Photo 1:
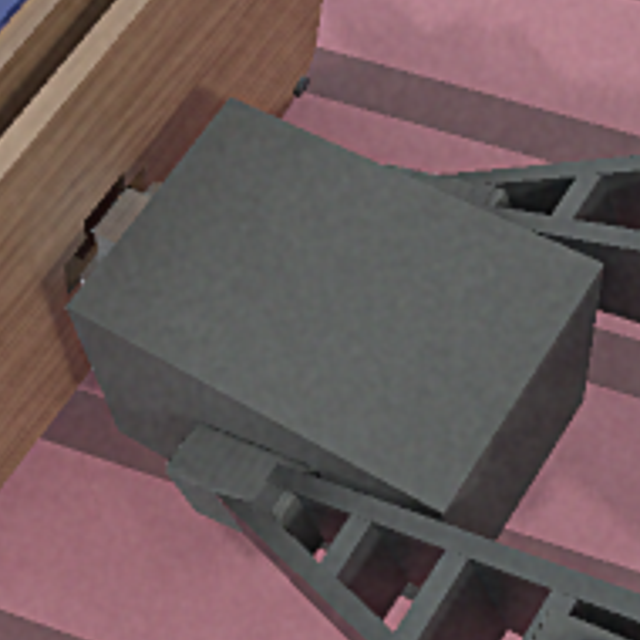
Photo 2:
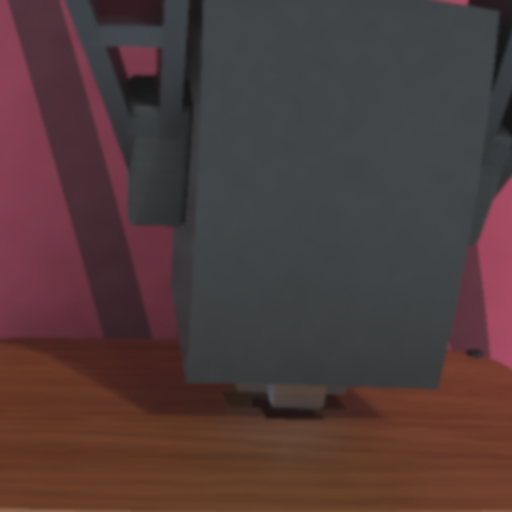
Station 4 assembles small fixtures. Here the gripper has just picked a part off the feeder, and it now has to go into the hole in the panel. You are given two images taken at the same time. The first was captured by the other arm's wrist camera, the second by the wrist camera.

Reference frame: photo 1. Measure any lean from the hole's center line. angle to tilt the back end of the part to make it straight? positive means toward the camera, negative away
-10°
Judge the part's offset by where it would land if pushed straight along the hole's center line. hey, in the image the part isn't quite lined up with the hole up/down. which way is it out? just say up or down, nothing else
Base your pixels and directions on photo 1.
down
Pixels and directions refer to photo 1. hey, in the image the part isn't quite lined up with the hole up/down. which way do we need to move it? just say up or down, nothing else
up
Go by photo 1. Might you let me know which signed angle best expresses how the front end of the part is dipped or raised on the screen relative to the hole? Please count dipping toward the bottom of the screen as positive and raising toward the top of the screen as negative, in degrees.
+4°
